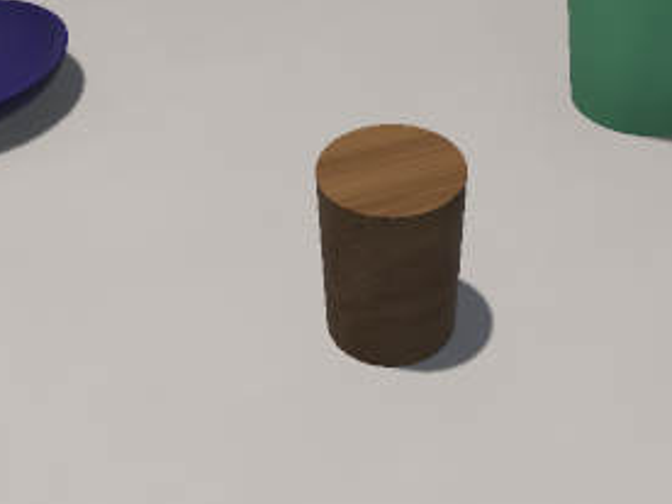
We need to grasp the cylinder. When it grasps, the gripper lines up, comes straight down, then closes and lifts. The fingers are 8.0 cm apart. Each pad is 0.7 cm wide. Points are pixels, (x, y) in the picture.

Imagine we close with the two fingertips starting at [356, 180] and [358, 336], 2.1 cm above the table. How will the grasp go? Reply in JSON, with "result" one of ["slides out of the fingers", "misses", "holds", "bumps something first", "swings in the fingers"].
{"result": "holds"}
